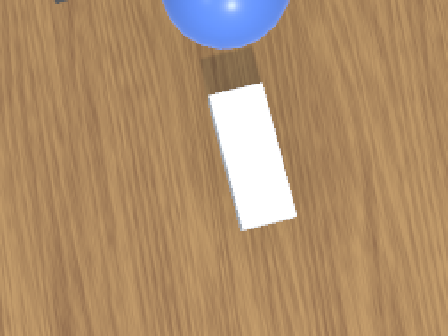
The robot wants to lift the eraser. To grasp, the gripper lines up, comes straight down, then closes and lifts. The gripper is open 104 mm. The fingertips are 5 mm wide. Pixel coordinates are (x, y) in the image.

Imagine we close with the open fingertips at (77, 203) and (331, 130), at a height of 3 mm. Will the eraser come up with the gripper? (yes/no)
yes
